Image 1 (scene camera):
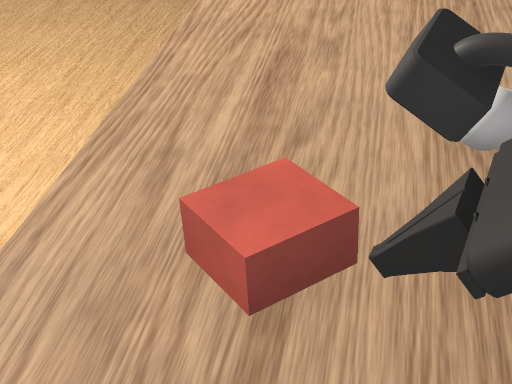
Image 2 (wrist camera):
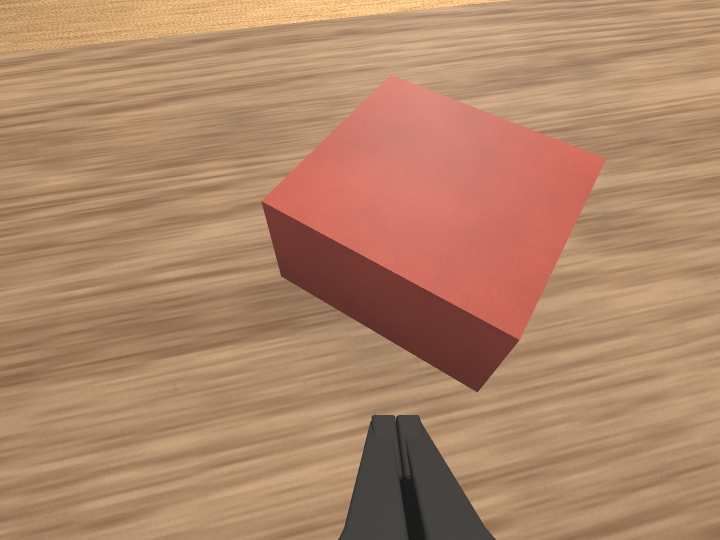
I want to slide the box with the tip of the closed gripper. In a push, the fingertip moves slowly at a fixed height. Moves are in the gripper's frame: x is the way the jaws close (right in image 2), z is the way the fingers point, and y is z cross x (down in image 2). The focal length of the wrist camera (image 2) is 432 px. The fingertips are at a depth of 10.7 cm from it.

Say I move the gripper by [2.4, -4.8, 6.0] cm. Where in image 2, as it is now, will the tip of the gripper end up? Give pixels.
[456, 205]

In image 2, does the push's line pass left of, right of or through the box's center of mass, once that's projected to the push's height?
Right of it

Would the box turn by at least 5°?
Yes

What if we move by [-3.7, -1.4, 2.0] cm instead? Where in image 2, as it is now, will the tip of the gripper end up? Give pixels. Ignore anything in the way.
[258, 350]
